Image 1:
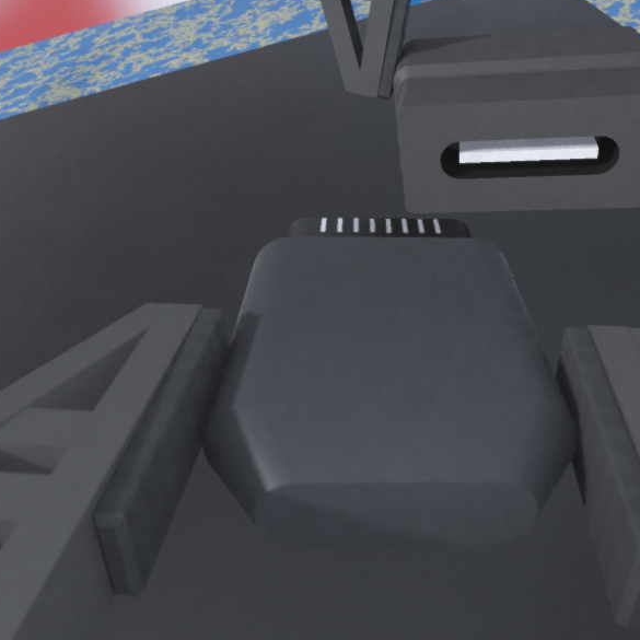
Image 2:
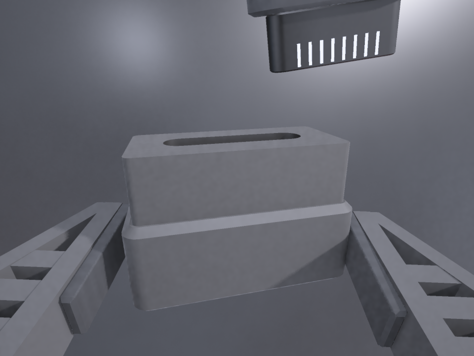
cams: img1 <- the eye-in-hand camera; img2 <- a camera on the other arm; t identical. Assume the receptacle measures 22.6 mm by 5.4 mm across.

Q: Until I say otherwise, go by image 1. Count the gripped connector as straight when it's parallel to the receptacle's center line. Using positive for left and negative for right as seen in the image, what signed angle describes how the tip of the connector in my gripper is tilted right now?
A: 8°
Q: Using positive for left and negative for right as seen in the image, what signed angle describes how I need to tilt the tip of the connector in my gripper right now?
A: -8°
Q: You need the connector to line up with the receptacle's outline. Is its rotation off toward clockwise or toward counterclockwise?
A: It's off toward clockwise.
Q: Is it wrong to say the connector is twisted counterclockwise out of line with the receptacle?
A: Yes
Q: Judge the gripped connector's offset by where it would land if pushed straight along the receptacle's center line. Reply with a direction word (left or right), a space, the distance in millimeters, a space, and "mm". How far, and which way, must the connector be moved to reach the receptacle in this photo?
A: right 18 mm
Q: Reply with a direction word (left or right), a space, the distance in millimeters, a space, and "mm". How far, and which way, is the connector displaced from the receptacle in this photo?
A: left 18 mm
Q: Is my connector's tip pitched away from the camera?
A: Yes.
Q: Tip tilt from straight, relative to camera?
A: 7° away from the camera.
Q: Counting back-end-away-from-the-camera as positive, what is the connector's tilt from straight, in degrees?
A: -7 degrees
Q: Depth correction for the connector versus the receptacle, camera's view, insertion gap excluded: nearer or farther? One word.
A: nearer
